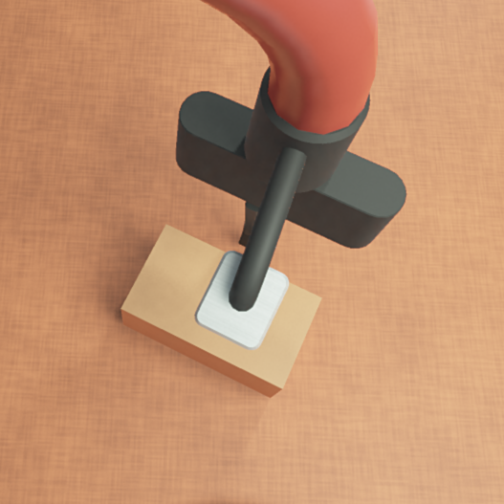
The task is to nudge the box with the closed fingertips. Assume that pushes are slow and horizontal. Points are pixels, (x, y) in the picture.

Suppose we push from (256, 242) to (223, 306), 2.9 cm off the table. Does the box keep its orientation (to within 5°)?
Yes.
